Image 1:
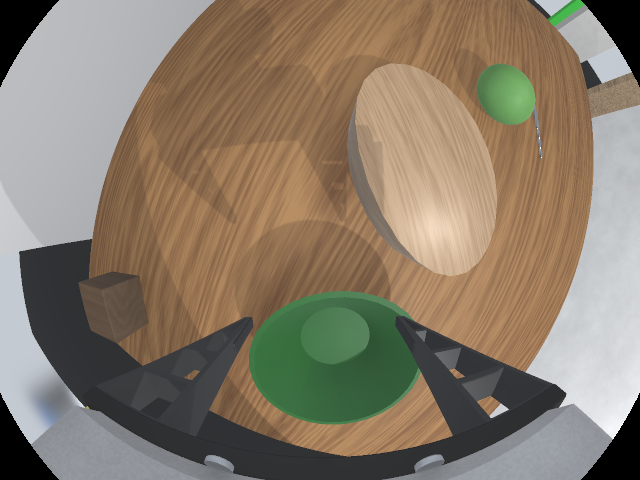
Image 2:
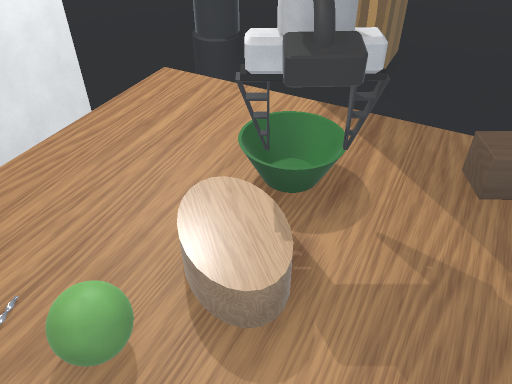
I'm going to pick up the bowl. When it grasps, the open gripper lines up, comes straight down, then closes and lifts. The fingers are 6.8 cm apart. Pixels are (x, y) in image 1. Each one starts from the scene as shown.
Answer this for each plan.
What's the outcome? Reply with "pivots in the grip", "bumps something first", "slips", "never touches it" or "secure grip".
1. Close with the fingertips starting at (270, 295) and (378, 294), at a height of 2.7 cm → bumps something first
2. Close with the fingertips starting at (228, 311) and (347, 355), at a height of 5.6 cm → never touches it
